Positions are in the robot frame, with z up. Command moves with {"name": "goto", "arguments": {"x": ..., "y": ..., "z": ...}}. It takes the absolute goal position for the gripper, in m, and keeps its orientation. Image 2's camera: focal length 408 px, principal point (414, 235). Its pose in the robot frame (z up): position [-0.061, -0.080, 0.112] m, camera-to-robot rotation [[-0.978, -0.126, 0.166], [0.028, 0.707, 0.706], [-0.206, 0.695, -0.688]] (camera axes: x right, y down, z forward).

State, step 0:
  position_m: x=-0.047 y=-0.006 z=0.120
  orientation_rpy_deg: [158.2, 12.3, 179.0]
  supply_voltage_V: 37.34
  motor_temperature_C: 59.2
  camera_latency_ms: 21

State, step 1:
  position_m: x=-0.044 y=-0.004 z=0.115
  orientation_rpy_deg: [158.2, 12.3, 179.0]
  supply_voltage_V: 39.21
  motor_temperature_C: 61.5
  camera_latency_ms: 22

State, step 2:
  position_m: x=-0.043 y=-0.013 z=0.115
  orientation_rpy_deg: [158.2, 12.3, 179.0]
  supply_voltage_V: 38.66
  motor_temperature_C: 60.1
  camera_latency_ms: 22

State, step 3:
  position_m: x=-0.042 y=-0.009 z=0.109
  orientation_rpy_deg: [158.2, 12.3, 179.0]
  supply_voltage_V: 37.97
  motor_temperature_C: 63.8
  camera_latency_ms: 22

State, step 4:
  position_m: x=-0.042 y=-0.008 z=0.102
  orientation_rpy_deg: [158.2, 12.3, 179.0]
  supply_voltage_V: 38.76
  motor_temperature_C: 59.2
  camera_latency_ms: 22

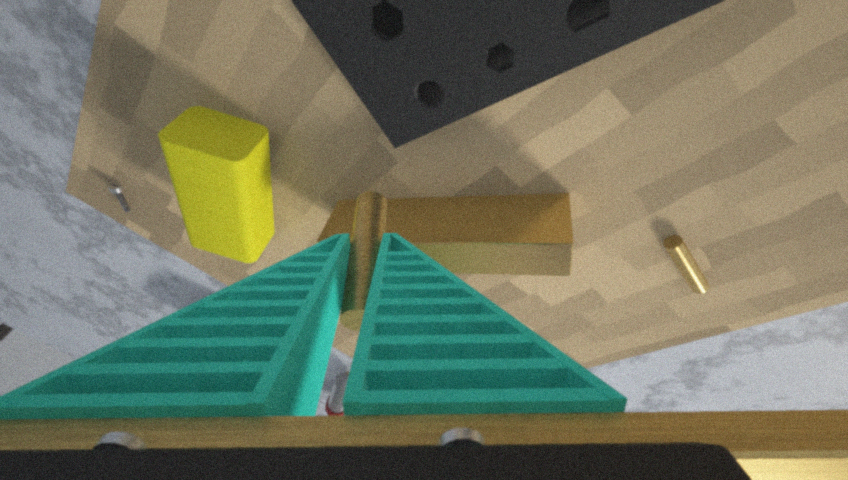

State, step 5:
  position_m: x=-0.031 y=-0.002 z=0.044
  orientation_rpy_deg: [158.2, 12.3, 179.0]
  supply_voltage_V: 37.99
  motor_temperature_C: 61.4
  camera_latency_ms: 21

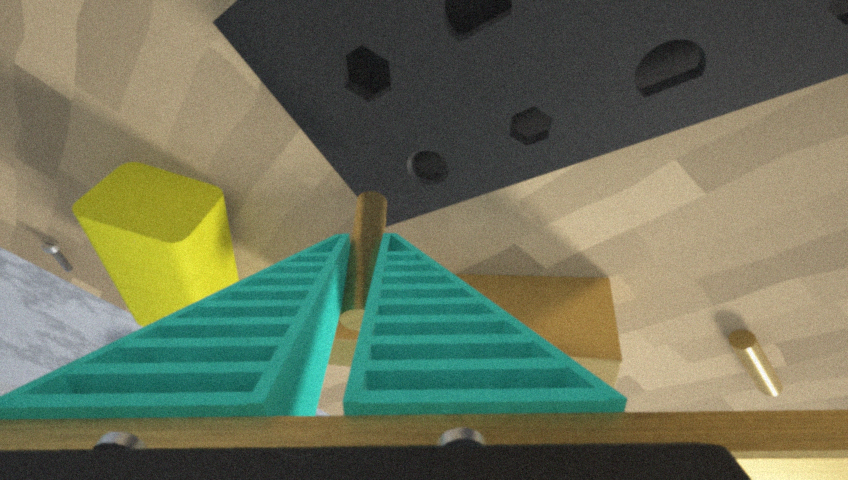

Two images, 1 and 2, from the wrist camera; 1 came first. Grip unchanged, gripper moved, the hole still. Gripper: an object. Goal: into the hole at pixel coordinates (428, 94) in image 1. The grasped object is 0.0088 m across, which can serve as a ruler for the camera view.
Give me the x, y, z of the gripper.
x=-0.031 y=-0.002 z=0.044
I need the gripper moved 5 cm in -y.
{"name": "goto", "arguments": {"x": -0.031, "y": -0.052, "z": 0.044}}
